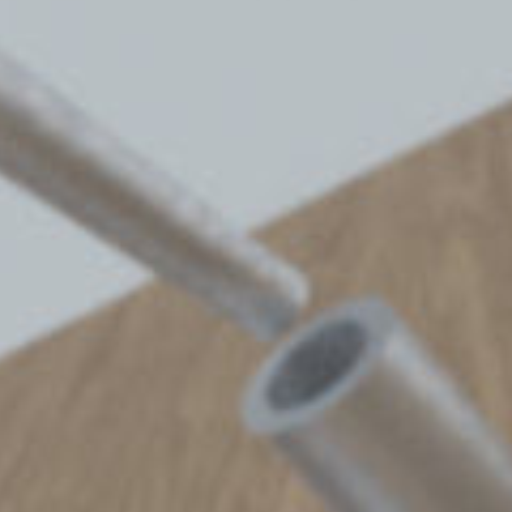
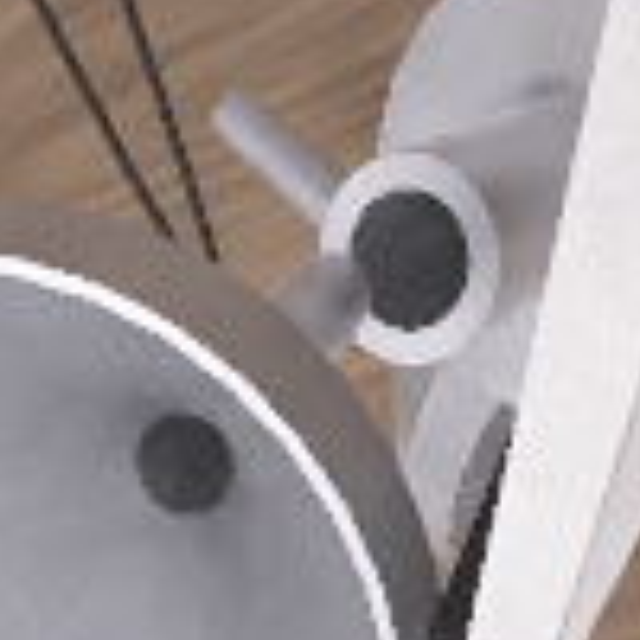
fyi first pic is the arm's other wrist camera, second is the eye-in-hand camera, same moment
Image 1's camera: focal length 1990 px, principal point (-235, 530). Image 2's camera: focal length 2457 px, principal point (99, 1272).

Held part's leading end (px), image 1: (278, 307)
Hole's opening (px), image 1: (315, 364)
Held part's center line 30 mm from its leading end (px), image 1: (36, 139)
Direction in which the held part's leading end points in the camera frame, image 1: [0.80, 0.44, 0.41]
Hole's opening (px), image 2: (407, 260)
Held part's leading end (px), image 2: (329, 296)
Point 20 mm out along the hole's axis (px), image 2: (290, 311)
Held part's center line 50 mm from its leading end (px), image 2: (145, 511)
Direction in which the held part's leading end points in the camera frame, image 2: [0.32, -0.59, 0.74]
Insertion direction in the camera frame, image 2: [0.54, -0.48, 0.69]
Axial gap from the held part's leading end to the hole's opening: 4.3 mm
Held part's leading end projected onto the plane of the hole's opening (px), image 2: (354, 285)
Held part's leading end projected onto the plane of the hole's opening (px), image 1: (306, 339)

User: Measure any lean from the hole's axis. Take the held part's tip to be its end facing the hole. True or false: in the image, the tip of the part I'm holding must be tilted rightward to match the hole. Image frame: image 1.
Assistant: False

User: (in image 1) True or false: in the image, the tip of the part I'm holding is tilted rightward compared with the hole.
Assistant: True

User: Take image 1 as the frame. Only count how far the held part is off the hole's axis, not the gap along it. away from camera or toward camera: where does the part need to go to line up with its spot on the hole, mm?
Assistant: toward camera, 5.4 mm

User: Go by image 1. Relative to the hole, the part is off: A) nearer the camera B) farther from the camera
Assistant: B

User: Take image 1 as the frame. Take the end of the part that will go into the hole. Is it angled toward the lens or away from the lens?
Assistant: Away from the lens

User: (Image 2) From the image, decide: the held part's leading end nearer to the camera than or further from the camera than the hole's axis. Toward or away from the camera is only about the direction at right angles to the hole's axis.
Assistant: Further
